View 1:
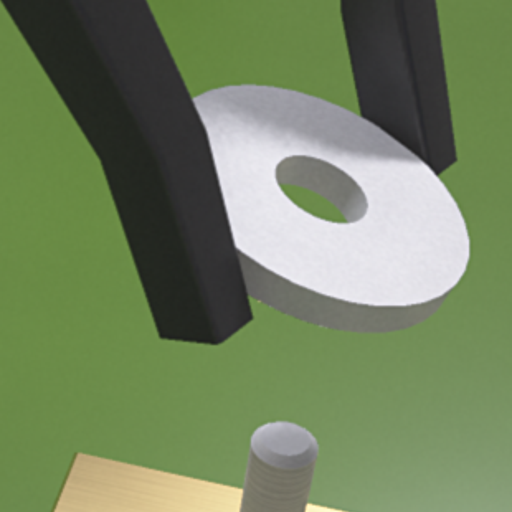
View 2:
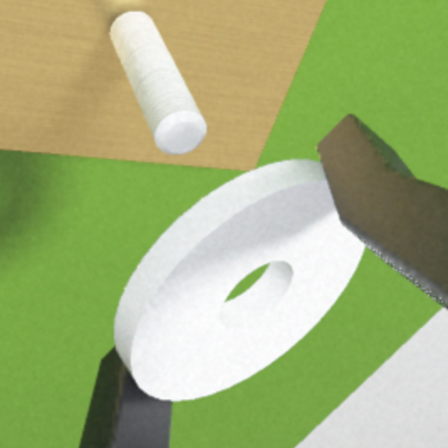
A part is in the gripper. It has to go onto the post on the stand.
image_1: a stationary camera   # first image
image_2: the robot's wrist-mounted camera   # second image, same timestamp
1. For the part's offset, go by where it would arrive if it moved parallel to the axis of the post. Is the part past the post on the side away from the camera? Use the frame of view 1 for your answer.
Yes
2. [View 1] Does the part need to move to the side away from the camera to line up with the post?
No
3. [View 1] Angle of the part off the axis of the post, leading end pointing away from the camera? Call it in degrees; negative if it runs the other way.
1
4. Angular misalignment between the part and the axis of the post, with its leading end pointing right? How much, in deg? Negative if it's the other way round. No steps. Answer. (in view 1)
-17
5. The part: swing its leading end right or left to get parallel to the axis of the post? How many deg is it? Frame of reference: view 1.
Right, 17°
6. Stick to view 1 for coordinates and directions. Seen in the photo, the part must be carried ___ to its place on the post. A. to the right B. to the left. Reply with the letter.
A
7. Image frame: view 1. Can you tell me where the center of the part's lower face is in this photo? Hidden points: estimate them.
[305, 217]
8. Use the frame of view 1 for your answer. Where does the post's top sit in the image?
[285, 438]
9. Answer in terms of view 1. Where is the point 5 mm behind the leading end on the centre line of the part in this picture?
[319, 192]
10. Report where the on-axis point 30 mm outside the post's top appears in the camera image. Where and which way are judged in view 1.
[313, 293]
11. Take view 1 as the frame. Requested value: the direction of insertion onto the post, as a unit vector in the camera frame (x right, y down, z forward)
[-0.04, 0.75, 0.66]
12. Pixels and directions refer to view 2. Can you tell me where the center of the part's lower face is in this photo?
[237, 271]
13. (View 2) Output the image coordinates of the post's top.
[182, 137]
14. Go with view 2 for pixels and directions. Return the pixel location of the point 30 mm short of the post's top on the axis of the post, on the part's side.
[229, 234]
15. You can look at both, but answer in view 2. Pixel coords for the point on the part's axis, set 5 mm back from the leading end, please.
[255, 292]
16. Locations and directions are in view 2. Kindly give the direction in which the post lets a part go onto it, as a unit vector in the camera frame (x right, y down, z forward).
[-0.30, -0.51, 0.80]
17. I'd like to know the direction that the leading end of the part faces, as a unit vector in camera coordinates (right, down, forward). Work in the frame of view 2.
[-0.54, -0.53, 0.65]
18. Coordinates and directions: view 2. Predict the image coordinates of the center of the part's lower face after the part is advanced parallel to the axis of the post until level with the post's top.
[171, 128]
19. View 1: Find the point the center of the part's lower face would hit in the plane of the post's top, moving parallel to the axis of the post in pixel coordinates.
[268, 426]
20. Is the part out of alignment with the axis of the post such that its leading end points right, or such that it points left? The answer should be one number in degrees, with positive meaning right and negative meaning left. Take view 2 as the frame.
-13
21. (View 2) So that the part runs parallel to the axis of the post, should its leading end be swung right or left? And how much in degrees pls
Right, 13°
